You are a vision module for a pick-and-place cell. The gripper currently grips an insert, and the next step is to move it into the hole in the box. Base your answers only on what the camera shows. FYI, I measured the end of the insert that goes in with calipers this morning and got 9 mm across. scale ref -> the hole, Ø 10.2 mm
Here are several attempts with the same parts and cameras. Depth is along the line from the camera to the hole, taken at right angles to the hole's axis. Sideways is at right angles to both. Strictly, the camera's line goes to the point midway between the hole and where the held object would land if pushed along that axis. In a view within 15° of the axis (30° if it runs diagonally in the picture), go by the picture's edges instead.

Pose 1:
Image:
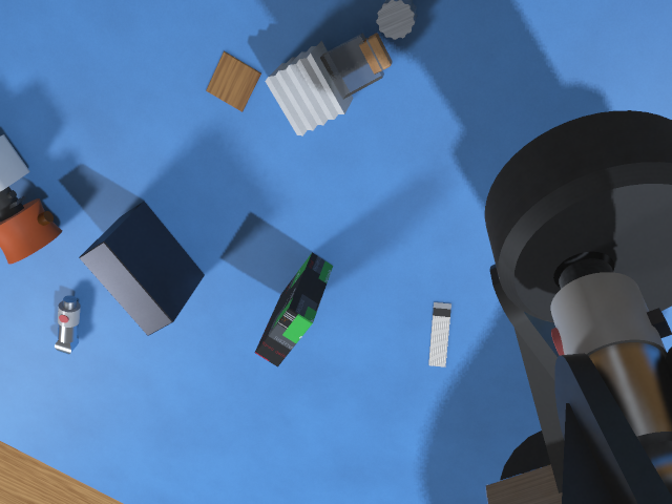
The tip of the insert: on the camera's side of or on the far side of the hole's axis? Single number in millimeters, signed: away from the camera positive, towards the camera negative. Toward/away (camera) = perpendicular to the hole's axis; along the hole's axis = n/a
0.0
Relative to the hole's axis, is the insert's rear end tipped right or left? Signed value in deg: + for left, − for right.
0
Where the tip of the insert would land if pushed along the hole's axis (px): (583, 272)
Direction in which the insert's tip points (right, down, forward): [-0.02, -0.71, 0.70]

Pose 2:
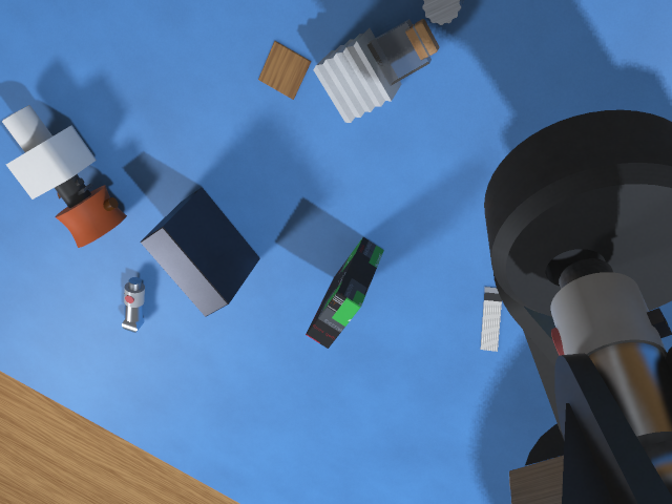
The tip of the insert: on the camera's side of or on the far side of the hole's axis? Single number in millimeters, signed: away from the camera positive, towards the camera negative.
-1.3
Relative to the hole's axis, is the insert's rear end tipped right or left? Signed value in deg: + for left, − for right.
-4
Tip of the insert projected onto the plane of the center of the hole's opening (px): (581, 262)
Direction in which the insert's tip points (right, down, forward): [-0.02, -0.71, 0.70]

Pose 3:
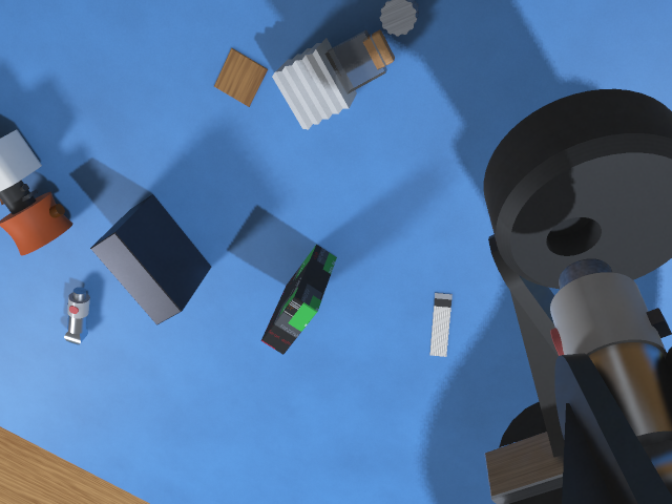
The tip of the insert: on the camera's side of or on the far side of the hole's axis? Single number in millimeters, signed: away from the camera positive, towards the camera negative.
-4.6
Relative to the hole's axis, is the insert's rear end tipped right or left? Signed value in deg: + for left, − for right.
0
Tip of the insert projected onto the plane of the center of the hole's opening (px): (564, 222)
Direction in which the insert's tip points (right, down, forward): [-0.03, -0.71, 0.70]

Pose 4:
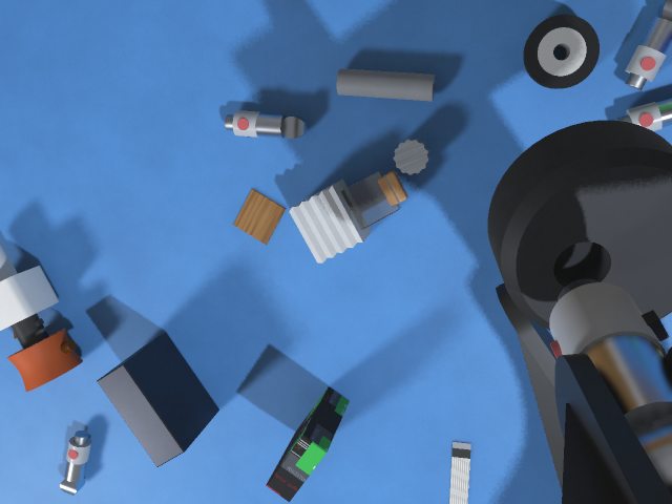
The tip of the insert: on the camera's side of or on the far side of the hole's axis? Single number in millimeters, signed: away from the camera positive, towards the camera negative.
2.0
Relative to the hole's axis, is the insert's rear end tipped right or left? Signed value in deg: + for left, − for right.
0
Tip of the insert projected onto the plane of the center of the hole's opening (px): (572, 281)
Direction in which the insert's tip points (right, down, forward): [0.01, -0.50, 0.87]

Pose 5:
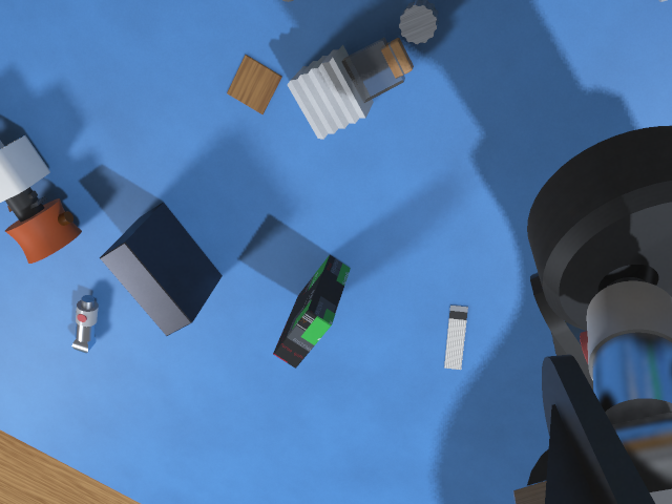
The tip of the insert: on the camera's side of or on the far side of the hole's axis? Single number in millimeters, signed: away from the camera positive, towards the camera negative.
1.4
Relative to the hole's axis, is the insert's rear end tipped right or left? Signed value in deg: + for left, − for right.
7
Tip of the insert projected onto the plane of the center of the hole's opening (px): (626, 290)
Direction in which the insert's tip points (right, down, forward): [0.27, -0.50, 0.82]
